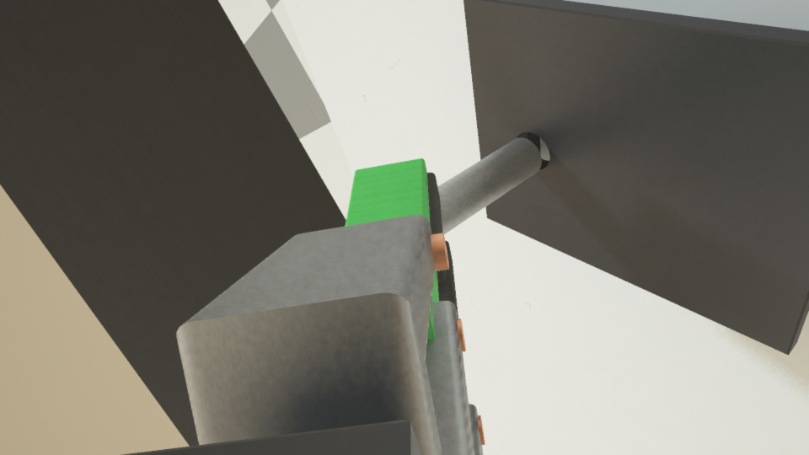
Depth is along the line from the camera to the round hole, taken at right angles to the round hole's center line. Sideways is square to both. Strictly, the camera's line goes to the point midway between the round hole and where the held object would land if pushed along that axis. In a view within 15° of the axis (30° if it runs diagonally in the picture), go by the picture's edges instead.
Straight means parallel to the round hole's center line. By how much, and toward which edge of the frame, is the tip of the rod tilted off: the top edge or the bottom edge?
3° toward the bottom edge

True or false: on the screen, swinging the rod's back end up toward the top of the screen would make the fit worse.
True

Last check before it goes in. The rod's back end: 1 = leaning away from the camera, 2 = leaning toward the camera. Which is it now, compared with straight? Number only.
2

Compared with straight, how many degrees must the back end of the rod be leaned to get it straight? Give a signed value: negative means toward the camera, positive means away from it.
+3°

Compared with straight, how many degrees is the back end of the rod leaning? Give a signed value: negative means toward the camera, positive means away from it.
-3°
